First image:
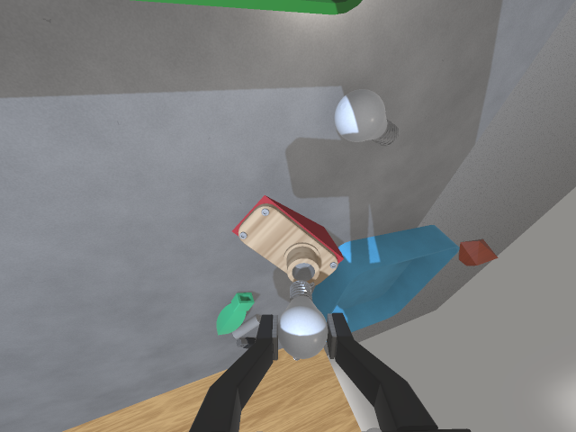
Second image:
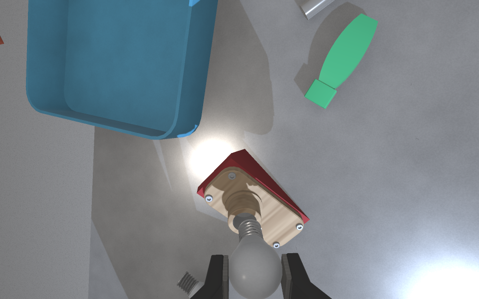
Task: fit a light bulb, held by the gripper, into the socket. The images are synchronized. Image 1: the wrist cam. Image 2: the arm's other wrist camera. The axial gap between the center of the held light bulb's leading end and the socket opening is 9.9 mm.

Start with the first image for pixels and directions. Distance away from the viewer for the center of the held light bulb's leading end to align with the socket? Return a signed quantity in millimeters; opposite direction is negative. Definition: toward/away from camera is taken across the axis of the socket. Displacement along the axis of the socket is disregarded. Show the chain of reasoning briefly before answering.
The first image: leading end at (300, 287), socket at (303, 272)
The second image: leading end at (249, 227), socket at (244, 222)
Let g be the gap along the axis, d the offset away from the first image's camera, and s the offset to the right in the first image
s ≈ -3.0 mm
In the first image it looks 9.3 mm out along the axis: 0.63 g + 0.78 d + 0.01 s = 9.3
In the second image it looks 3.4 mm out along the axis: 0.66 g - 0.75 d + 0.04 s = 3.4
Solving: g = 9.9 mm, d = 4.0 mm
So: -4.0

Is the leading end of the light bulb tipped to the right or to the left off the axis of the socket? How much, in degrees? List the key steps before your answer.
Leading end at (300, 287)
30 mm back along its center line: (302, 329)
If it were straight, that would be at (304, 327)
The difference has a component of 2.0 px to the left
At about 1.89 px/mm, that's 2.0 / 1.89 = 1.1 mm
Its rear end leans asin(1.1 / 30) = 2° that way, so its leading end points to the right
So: Right, 2°

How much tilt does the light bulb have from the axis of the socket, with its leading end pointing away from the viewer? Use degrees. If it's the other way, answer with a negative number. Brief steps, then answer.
Leading end at (300, 287)
30 mm back along its center line: (302, 329)
If it were straight, that would be at (304, 327)
The difference has a component of 1.7 px away from the viewer
At about 1.32 px/mm, that's 1.7 / 1.32 = 1.3 mm
Its rear end leans asin(1.3 / 30) = 2° that way, so its leading end points toward the viewer
So: -2
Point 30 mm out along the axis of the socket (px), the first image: (307, 307)
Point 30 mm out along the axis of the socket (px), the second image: (246, 260)
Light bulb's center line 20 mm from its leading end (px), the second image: (253, 253)
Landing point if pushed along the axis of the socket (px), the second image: (248, 216)
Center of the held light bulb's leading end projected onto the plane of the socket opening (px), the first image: (299, 277)
